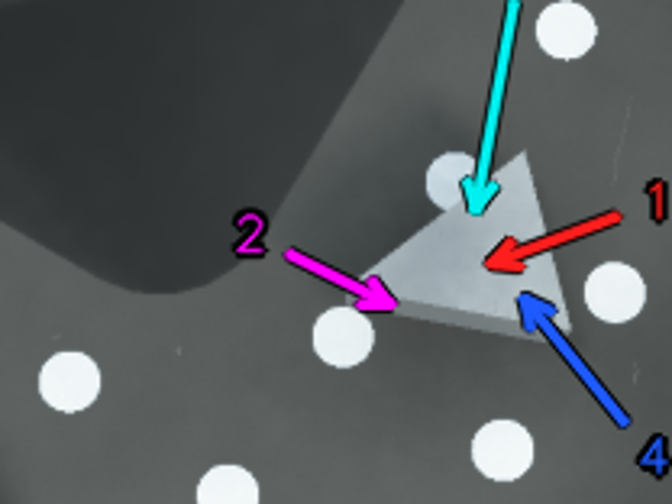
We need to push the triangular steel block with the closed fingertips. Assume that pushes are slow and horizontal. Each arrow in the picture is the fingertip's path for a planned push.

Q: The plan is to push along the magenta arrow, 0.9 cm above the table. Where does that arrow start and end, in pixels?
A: From (290, 254) to (389, 304)

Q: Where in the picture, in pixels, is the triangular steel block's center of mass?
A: (476, 265)

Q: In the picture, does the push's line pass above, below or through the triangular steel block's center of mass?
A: Below it

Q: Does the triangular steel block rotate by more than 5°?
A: Yes
